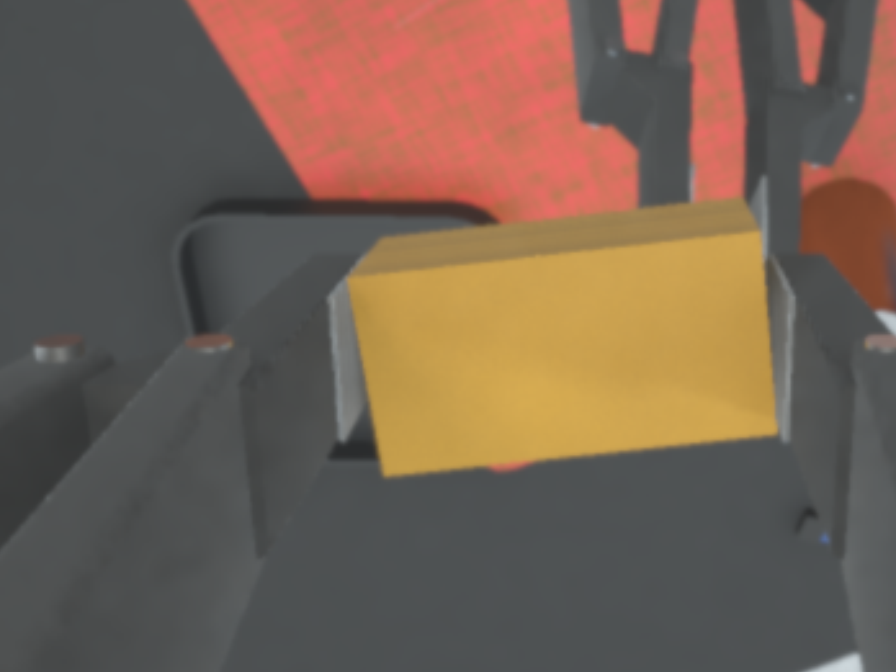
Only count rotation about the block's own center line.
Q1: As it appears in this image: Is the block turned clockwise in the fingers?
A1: No
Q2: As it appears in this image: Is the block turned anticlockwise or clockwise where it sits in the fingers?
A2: Anticlockwise
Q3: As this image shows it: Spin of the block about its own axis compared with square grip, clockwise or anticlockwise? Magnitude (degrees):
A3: 7 degrees anticlockwise
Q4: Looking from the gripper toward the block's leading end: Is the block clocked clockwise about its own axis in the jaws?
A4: No
